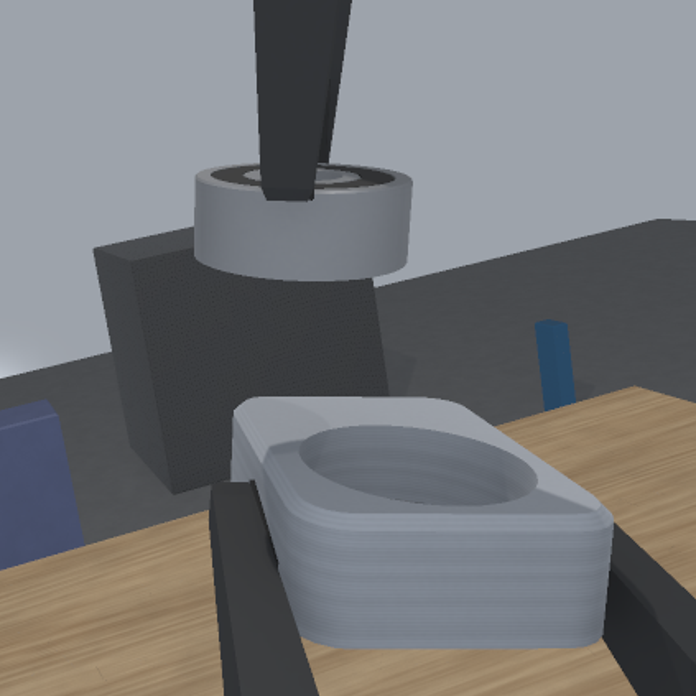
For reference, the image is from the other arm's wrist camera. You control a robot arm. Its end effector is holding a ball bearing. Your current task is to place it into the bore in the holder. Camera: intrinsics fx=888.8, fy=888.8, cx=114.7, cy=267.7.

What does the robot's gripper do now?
Tilt the ball bearing's back end 6.0° away from the camera, pivoting on its leading end. Shift the ball bearing 17.2 mm right and 8.0 mm toward the camera. Then push it straight in.
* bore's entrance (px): (413, 460)
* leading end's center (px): (298, 255)
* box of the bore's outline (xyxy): [299, 425, 537, 505]
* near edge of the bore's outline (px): (420, 503)
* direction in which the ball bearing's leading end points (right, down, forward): [0.01, 0.97, 0.24]

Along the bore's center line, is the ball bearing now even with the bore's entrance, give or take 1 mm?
no
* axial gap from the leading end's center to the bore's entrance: 26.4 mm
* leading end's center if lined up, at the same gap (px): (426, 268)
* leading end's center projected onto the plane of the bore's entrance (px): (289, 429)
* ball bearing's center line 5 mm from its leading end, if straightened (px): (299, 220)
